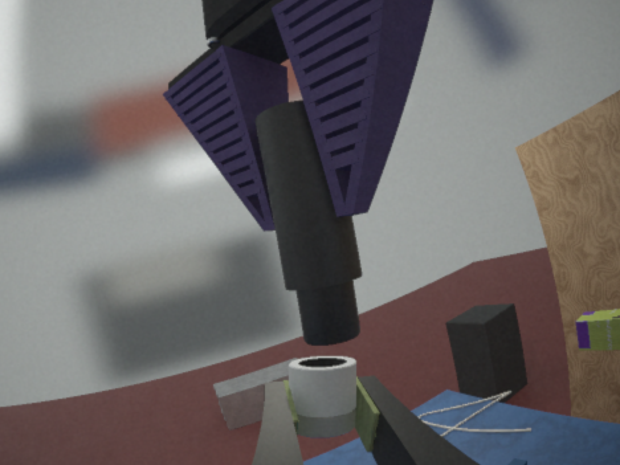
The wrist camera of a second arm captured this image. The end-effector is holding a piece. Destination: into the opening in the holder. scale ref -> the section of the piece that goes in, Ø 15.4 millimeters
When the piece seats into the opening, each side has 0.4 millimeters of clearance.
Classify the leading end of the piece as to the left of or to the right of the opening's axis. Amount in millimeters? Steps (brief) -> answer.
Tip at (332, 337), opening at (322, 362)
Gap along the axis ≈ 12.7 mm
Pushed straight in, it lands at (332, 382)
Its miss has a component of 10.1 px right
Scale that way ≈ 3.26 px/mm
Offset = 10.1 / 3.26 = 3.1 mm
Final answer: Right, 3.1 mm
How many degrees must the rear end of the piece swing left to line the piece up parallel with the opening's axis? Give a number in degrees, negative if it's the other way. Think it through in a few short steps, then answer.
Tip at (332, 337)
50 mm back along its center line: (300, 154)
If it were straight, that would be at (322, 157)
The difference has a component of 21.2 px left
At about 3.57 px/mm, that's 21.2 / 3.57 = 5.9 mm
Its rear end leans asin(5.9 / 50) = 7° that way, so its tip points right
Final answer: -7
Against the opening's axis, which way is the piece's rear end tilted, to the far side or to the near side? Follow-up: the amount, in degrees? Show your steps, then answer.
If it were straight, the piece would be seen about 82° from end-on
It's seen about 75° from end-on
Its rear end leans 82 - 75 = 7° to the near side, so its tip points to the far side
Final answer: Near side, 7°
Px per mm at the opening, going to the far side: 0.6
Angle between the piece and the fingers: 2°
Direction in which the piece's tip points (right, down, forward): [0.17, 0.98, -0.14]
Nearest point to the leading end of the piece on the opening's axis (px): (322, 326)
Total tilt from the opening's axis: 10°
